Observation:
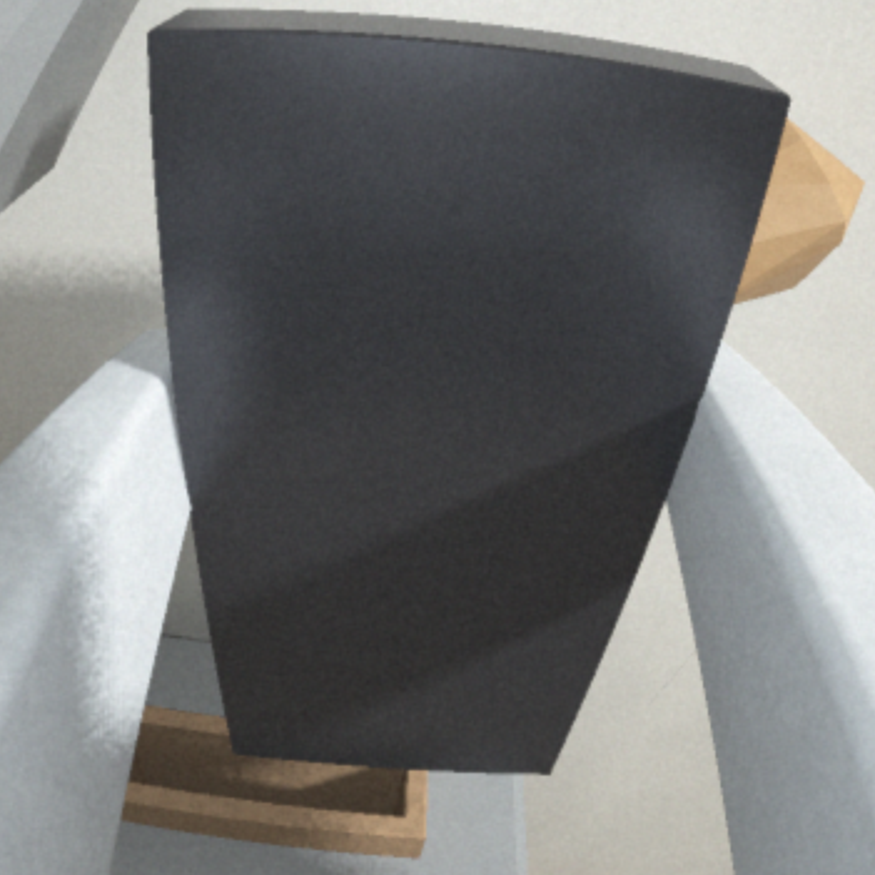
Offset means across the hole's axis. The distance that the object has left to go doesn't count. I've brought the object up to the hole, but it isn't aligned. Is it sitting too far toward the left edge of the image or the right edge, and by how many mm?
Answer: The right edge, 15.1 mm
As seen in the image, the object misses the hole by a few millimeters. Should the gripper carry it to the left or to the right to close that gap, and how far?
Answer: To the left, 15.1 mm
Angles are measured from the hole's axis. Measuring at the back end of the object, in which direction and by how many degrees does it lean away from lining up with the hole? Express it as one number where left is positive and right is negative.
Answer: +2°
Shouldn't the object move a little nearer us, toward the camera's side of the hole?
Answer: No
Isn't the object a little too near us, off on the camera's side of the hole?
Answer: Yes
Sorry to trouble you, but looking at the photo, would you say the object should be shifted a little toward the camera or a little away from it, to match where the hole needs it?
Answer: away
